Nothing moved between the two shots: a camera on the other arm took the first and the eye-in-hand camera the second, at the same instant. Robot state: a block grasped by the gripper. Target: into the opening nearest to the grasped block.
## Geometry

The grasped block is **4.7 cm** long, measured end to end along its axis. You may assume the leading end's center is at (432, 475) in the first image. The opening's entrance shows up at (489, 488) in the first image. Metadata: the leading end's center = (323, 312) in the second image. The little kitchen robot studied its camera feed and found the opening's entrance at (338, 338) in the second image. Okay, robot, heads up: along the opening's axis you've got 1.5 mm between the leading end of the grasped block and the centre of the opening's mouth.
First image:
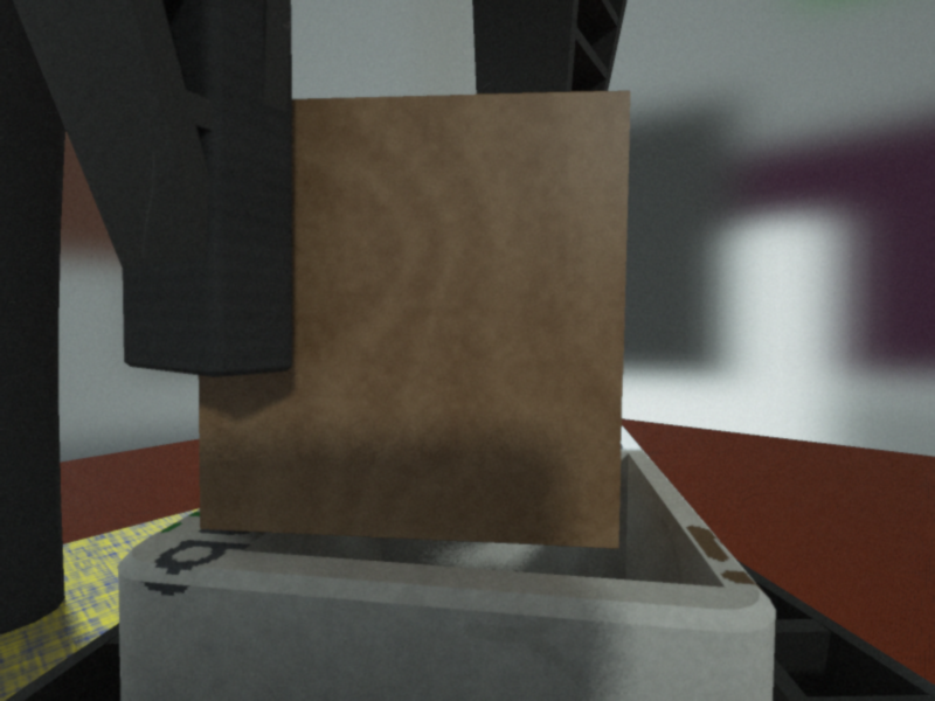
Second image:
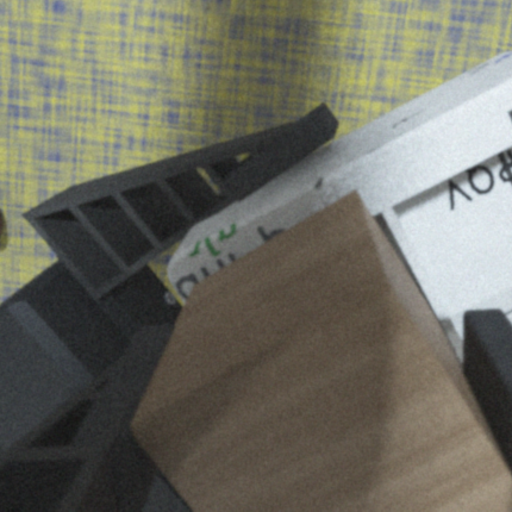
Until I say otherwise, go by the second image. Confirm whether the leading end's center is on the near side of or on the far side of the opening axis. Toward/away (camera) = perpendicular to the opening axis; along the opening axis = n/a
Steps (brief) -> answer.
The second image: leading end at (323, 312), opening at (338, 338)
The first image: leading end at (432, 475), opening at (489, 488)
Let g be the gap along the axis, d the offset away from the second image's camera, and s the offset to the right in the second image
s ≈ -3.2 mm
In the second image it looks -6.2 mm out along the axis: 0.53 g + 0.85 d + 0.02 s = -6.2
In the first image it looks 1.7 mm out along the axis: 0.95 g - 0.15 d + 0.28 s = 1.7
Solving: g = 1.5 mm, d = -8.1 mm
=> near side
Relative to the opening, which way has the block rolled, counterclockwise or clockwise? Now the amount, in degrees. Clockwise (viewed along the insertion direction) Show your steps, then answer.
Across its leading end, its midline runs from (245, 356) to (404, 266)
Matched to the opening, that would run from (242, 352) to (406, 271)
So it's rolled about 3° counterclockwise
=> 3° counterclockwise
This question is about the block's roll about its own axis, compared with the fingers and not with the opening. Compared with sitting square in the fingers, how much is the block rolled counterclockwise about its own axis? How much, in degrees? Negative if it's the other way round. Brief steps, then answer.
Across its leading end, its midline runs from (245, 356) to (404, 266)
Square in the fingers, that would run from (230, 317) to (416, 307)
So it's rolled about 29° counterclockwise
=> 29
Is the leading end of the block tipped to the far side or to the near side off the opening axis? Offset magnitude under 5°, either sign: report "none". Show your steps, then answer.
If it were straight, the block would be seen about 29° from end-on
It's seen about 29° from end-on
Its rear end leans 29 - 29 = 0°
=> none
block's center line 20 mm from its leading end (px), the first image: (433, 344)
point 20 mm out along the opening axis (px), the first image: (490, 355)
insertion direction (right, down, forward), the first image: [-0.01, 1.00, 0.05]
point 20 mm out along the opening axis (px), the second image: (343, 391)
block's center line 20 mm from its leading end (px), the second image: (326, 362)
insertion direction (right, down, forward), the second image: [0.00, -0.20, 0.98]
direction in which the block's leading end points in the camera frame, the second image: [0.00, -0.20, 0.98]
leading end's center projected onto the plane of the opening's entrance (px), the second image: (323, 309)
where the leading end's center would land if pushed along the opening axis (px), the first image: (432, 484)
